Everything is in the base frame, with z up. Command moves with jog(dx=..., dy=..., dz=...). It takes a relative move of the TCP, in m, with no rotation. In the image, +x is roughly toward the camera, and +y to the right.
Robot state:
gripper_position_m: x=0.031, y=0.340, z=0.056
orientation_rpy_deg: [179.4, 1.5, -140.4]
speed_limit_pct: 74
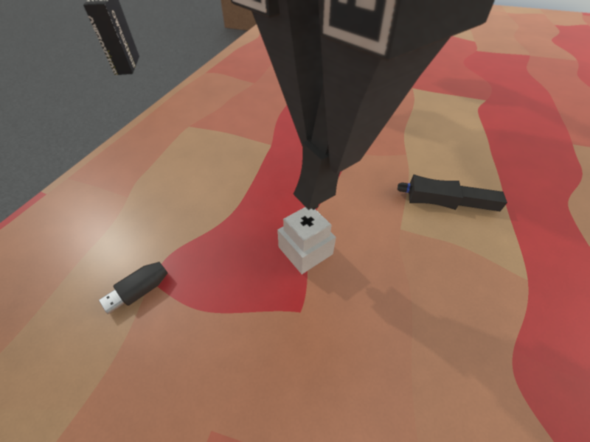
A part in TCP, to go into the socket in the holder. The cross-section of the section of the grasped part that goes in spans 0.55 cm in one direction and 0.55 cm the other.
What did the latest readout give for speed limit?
74%
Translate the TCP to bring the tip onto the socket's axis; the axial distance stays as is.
jog(dx=0.001, dy=-0.001, dz=0.000)
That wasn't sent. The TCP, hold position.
jog(dx=0.000, dy=0.000, dz=0.000)
